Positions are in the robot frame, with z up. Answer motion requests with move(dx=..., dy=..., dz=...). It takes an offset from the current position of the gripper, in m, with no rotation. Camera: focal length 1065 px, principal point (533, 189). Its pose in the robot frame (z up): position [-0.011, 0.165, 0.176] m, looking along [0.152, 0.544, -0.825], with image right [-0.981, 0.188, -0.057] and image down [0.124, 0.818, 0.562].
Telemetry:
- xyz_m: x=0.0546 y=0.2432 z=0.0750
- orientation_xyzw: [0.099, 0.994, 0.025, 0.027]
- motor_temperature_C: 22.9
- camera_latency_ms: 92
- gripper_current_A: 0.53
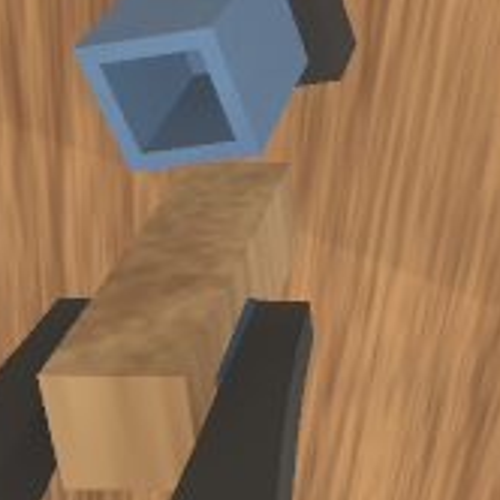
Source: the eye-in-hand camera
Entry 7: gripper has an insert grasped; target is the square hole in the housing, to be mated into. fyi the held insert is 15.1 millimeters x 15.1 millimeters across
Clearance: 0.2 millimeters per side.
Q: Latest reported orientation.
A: [0.099, 0.994, 0.025, 0.027]
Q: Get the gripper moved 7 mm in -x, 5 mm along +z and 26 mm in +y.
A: move(dx=-0.0070, dy=0.0260, dz=0.0050)
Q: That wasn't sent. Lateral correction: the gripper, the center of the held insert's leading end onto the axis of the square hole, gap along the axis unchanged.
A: move(dx=0.0064, dy=-0.0176, dz=0.0000)
